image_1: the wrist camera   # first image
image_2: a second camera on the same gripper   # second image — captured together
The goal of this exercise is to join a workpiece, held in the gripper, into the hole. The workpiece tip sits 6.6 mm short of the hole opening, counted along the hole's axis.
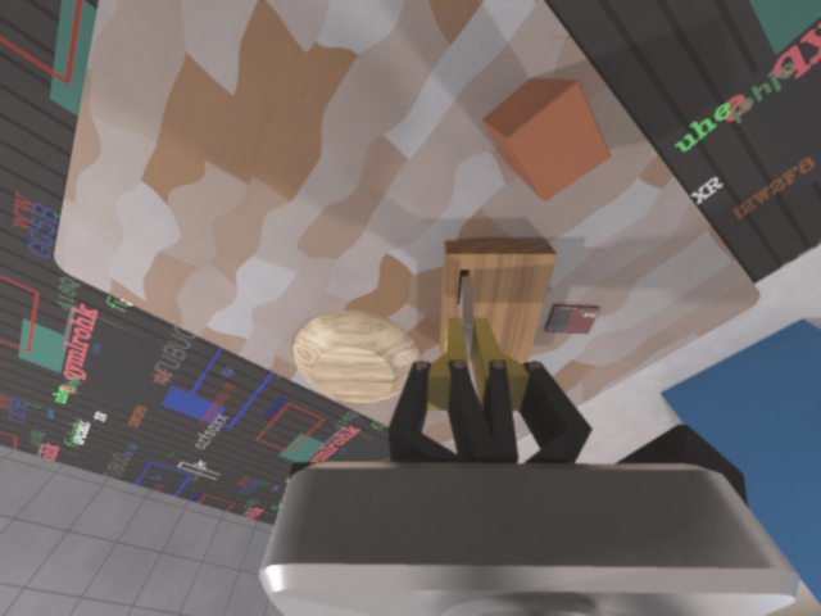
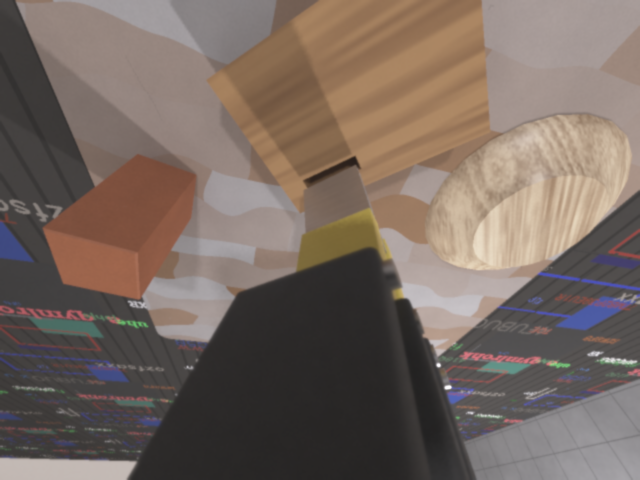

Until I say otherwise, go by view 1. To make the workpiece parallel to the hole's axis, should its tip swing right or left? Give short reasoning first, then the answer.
Tip at (465,293)
30 mm back along its center line: (465,326)
If it were straight, that would be at (471,324)
The difference has a component of 6.0 px left
At about 1.92 px/mm, that's 6.0 / 1.92 = 3.1 mm
Its back end leans asin(3.1 / 30) = 6° that way, so its tip points right
So: Left

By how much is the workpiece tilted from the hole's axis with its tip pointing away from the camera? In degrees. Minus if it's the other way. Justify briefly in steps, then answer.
If it were straight, the workpiece would be seen about 34° from end-on
It's seen about 35° from end-on
Its back end leans 35 - 34 = 1° away from the camera, so its tip points towards the camera
So: -1
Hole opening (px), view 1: (463,287)
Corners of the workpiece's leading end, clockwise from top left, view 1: (462,276), (471,276), (467,309), (459,308)
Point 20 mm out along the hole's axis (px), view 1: (467,306)
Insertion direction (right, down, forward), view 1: [0.01, -0.58, 0.81]
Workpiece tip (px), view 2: (331,182)
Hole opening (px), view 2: (331,174)
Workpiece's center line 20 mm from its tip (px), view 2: (337,213)
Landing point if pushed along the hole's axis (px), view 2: (331,174)
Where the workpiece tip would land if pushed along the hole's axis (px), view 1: (463,287)

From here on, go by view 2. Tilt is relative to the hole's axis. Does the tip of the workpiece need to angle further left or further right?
Further right

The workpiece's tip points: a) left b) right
a
